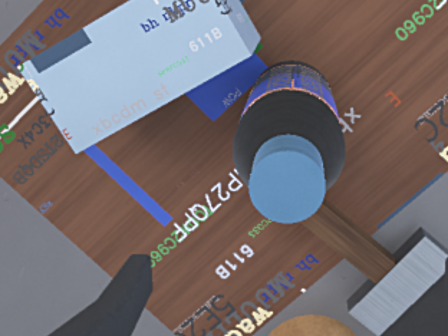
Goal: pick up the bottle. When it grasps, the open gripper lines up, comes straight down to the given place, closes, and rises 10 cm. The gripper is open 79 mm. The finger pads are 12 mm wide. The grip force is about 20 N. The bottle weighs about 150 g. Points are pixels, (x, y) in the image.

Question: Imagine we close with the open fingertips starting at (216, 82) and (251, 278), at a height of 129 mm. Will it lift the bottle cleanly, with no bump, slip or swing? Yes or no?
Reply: No
